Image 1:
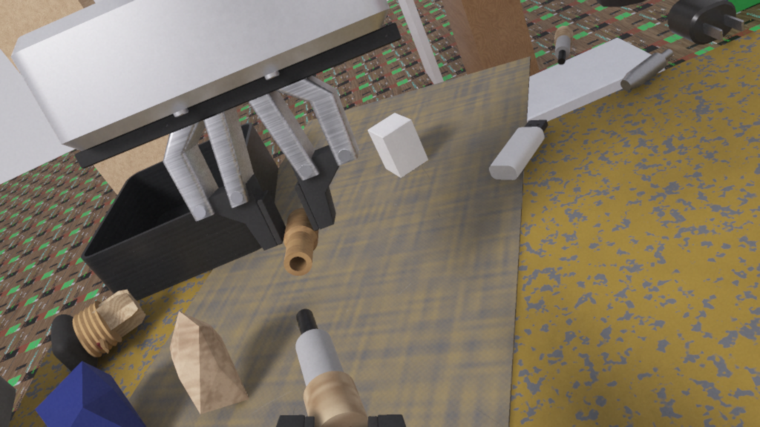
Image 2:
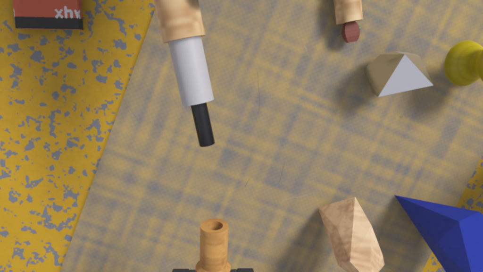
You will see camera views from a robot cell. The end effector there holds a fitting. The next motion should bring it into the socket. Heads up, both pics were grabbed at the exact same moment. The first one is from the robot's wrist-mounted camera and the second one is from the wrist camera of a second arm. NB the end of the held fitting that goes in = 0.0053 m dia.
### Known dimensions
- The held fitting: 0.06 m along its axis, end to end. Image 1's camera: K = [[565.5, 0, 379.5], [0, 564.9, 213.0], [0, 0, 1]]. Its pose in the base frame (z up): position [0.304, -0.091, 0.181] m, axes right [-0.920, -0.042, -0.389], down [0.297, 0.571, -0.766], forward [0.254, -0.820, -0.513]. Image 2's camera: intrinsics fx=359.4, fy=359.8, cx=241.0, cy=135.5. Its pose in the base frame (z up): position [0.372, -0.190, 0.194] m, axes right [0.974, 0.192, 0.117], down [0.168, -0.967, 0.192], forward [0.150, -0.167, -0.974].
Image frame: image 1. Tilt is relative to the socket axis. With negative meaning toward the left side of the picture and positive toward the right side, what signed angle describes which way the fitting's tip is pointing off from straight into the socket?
-13°
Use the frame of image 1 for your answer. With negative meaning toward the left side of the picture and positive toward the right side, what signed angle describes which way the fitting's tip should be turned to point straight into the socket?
+13°
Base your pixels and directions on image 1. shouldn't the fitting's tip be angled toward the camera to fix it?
yes
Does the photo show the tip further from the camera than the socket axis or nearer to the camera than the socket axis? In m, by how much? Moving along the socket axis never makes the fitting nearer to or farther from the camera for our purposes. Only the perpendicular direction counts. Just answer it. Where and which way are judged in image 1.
0.0007 m further
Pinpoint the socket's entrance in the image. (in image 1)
[297, 263]
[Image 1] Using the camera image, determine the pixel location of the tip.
[304, 315]
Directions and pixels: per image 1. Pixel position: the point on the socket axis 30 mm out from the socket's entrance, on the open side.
[291, 314]
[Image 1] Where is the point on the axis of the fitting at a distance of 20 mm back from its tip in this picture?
[317, 356]
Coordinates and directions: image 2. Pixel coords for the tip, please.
[207, 144]
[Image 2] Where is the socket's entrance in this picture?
[214, 225]
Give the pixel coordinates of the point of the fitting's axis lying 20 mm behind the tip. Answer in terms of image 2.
[194, 85]
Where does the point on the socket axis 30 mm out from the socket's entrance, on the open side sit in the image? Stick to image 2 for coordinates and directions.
[216, 144]
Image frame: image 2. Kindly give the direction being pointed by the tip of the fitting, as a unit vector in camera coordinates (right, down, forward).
[0.19, 0.96, 0.22]
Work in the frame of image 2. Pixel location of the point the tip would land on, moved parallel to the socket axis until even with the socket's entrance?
[205, 221]
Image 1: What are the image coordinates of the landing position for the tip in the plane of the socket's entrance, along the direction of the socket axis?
[308, 266]
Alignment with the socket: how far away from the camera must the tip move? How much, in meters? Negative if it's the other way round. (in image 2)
-0.0026
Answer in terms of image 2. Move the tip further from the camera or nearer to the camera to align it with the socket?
nearer
